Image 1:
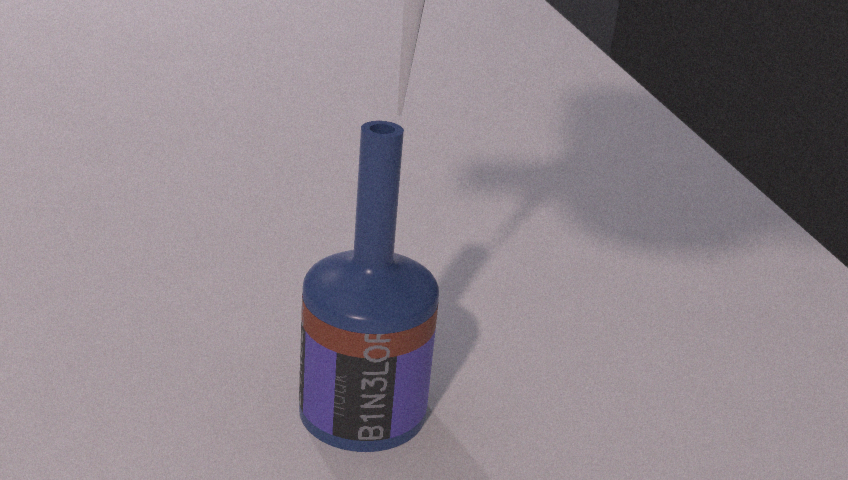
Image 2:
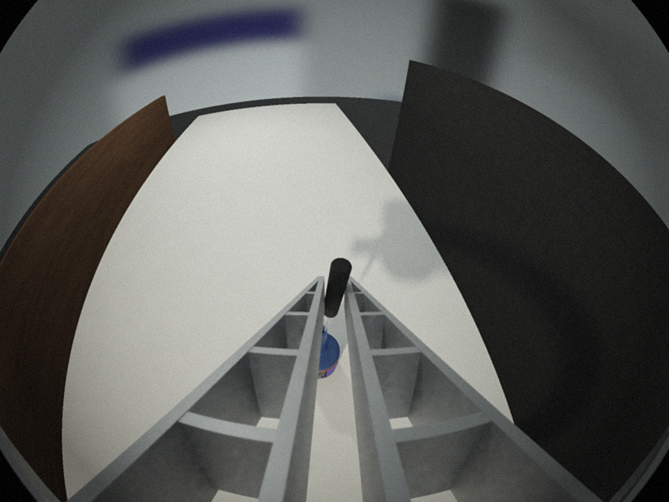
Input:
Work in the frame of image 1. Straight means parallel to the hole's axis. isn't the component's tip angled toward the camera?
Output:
no

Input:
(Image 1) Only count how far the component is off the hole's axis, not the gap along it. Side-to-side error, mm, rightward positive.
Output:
3.9 mm

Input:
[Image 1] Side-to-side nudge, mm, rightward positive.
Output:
-3.9 mm

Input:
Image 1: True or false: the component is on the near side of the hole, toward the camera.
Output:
True

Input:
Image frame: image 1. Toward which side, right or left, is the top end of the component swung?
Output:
right

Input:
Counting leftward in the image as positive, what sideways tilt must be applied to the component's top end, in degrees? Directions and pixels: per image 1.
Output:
3°
